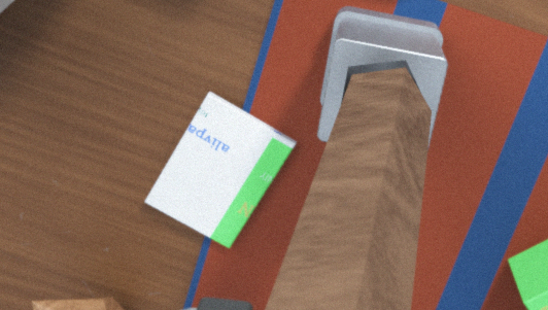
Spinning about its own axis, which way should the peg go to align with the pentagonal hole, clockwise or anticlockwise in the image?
It should go clockwise.

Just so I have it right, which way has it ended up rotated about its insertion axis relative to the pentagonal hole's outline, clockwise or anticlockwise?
Anticlockwise

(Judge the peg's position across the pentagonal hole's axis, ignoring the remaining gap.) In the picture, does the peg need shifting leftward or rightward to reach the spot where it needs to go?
It needs shifting leftward.

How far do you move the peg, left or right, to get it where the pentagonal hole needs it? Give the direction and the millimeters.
1 mm left

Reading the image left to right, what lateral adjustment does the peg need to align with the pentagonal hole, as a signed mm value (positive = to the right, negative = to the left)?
-1 mm

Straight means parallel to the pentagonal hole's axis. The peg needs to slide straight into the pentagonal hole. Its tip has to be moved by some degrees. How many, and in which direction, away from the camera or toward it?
10 degrees, away from the camera.

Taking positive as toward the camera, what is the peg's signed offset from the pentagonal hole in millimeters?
+5 mm

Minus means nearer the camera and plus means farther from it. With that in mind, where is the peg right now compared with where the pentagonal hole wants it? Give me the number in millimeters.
-5 mm

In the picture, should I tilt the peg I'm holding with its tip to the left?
Yes

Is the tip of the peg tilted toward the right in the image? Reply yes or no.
yes

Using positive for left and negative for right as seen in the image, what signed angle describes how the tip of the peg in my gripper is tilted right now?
-8°
